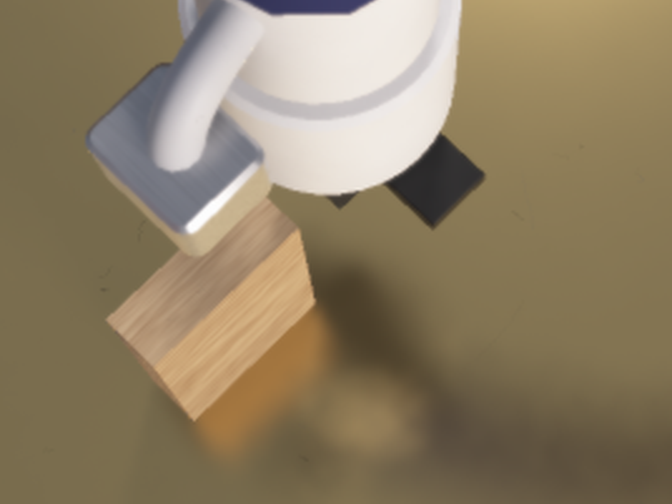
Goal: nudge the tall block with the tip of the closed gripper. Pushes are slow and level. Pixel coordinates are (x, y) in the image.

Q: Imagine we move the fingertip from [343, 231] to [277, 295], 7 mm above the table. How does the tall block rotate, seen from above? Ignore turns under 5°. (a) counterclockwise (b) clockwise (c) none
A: c
